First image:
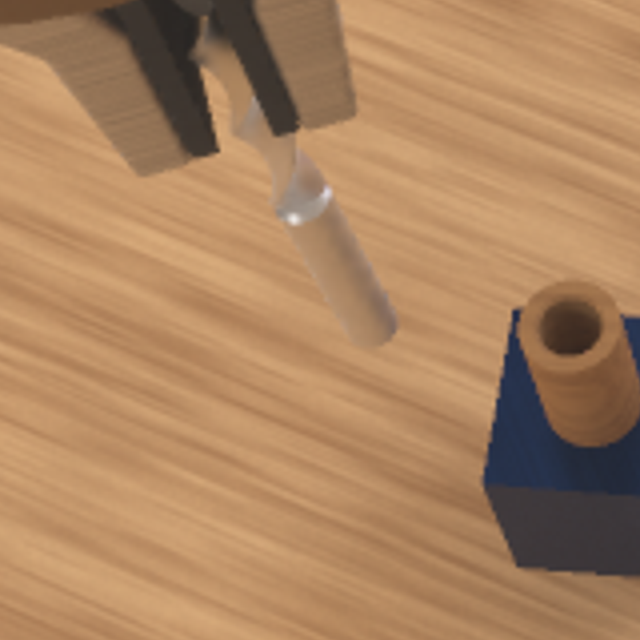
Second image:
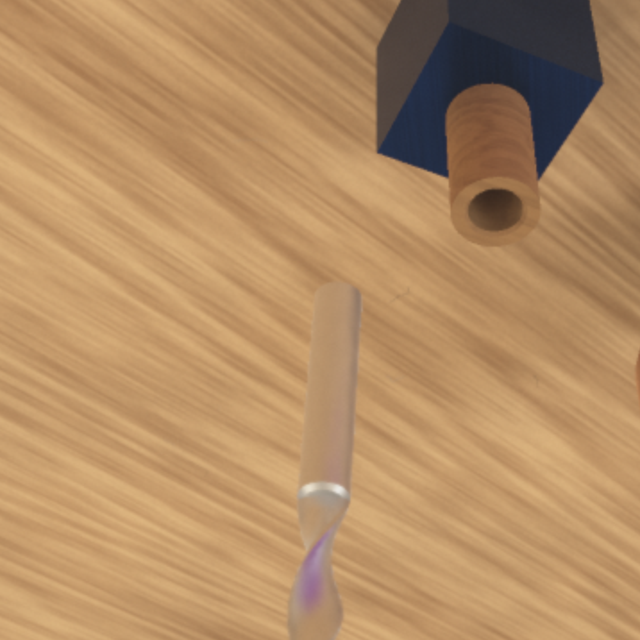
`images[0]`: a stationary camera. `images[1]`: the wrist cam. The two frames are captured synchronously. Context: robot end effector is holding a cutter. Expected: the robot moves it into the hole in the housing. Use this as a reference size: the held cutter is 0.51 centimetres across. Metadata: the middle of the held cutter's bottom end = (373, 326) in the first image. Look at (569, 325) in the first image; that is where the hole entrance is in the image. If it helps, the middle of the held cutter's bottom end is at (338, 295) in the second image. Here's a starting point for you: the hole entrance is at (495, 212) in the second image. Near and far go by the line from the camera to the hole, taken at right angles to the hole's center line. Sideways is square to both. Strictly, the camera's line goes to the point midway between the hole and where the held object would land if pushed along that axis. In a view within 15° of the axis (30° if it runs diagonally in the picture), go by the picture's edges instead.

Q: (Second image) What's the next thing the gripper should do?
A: Swing the cutter's tail end 2° to the right, pivoting on its leading end. Shift the cutter 17 mm to the right. Then slide it straight in.
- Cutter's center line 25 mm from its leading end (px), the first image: (305, 205)
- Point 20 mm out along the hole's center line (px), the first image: (537, 227)
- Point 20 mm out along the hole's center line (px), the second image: (506, 340)
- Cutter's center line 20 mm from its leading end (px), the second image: (327, 442)
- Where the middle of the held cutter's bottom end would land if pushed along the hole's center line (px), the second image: (340, 217)
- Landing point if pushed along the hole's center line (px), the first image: (399, 384)
